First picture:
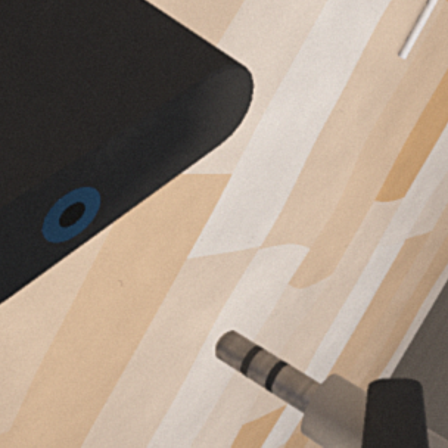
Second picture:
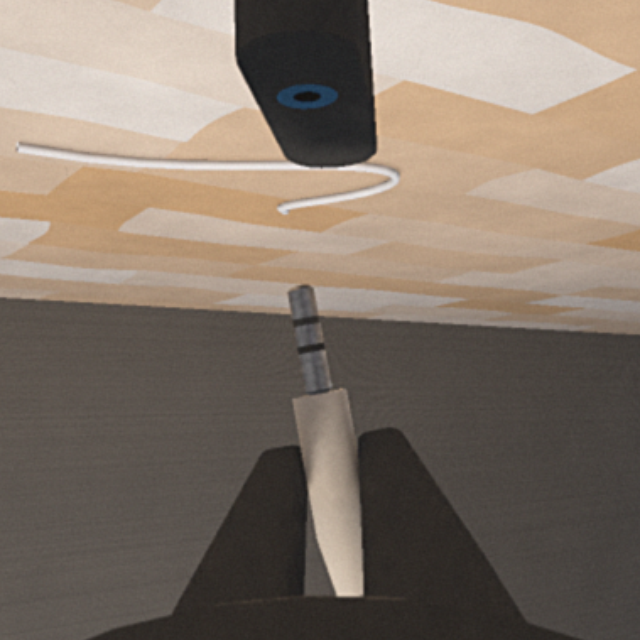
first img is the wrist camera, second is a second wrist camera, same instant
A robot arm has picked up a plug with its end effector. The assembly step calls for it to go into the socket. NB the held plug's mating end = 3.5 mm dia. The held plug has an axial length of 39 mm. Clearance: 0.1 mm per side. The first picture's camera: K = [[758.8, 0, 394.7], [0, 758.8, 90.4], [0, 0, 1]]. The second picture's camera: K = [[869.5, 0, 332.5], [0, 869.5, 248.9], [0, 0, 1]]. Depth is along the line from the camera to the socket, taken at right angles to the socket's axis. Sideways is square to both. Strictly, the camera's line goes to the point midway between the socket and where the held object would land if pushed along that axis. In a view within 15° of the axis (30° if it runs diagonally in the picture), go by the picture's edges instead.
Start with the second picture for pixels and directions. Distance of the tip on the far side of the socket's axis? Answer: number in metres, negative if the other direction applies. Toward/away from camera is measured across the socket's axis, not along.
0.001
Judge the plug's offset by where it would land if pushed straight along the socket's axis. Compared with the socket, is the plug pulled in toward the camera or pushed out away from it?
Pushed out
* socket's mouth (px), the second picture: (307, 96)
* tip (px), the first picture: (222, 342)
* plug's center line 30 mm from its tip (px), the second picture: (342, 521)
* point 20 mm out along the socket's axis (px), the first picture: (180, 309)
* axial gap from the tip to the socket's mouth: 0.026 m
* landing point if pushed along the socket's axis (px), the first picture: (82, 219)
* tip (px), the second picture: (299, 286)
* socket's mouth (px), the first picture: (72, 214)
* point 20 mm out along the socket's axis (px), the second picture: (313, 241)
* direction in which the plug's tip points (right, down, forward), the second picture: [-0.18, -0.97, 0.14]
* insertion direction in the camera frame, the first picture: [-0.79, -0.49, 0.38]
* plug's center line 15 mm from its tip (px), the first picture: (328, 408)
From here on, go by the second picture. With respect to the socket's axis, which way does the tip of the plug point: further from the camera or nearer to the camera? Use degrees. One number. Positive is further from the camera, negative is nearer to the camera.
-5
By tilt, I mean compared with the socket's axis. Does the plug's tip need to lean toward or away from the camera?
It needs to lean away from the camera.
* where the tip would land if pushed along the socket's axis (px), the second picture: (292, 101)
